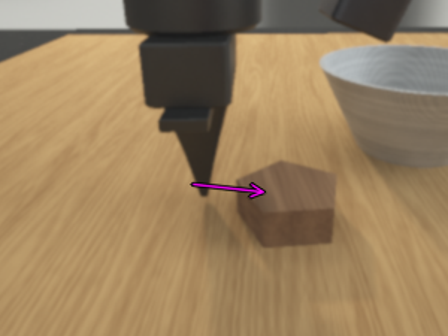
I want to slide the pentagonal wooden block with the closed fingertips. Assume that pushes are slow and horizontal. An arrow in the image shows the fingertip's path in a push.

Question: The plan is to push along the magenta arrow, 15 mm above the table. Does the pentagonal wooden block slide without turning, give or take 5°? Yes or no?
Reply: Yes
